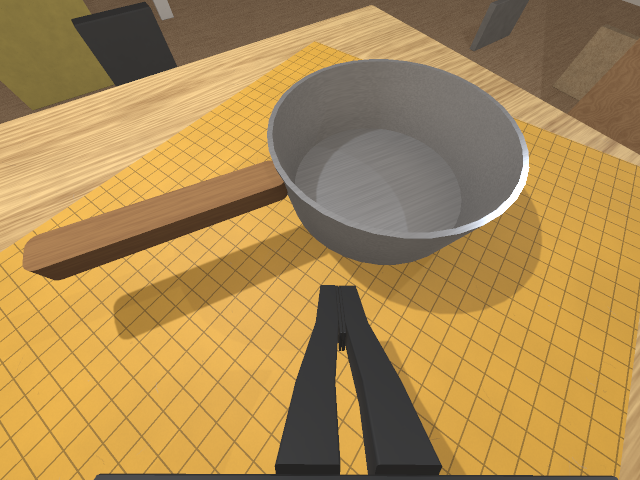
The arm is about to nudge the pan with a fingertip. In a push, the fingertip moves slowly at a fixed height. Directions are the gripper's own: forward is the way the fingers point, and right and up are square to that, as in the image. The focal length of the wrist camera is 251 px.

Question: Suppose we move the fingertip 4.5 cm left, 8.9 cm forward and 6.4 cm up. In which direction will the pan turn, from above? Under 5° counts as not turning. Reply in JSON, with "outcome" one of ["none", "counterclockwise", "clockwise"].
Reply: {"outcome": "clockwise"}

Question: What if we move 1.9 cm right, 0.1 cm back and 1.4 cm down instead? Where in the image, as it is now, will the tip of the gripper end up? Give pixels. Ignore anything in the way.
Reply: (371, 315)

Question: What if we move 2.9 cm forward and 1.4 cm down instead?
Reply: (333, 282)
